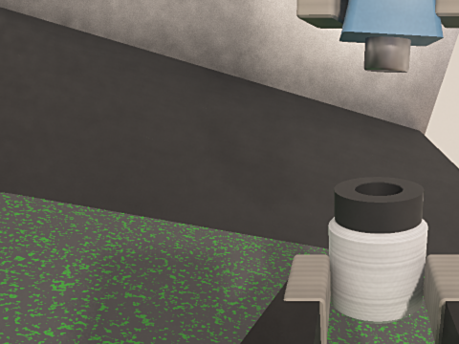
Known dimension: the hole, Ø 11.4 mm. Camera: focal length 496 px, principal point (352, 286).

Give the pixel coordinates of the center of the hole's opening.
(378, 188)

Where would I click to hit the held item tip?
(386, 71)

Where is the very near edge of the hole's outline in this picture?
(378, 195)

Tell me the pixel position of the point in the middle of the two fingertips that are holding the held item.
(389, 22)

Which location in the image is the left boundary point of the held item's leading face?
(364, 70)

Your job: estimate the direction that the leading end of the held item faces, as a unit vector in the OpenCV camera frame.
[-0.04, 0.94, 0.35]

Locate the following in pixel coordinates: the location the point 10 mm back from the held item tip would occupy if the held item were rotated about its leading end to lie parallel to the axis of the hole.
(387, 19)

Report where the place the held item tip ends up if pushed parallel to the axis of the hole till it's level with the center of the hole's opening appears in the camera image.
(383, 184)

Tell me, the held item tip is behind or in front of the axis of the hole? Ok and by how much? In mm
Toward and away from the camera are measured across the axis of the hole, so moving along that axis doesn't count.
4.0 mm behind

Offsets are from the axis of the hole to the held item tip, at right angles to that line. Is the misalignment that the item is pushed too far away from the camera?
Yes

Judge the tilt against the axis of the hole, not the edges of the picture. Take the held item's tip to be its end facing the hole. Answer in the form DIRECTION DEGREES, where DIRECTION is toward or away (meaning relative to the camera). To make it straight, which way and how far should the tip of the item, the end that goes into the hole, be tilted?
away 7

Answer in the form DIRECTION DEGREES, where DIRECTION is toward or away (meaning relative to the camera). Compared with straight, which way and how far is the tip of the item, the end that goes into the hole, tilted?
toward 7

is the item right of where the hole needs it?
yes
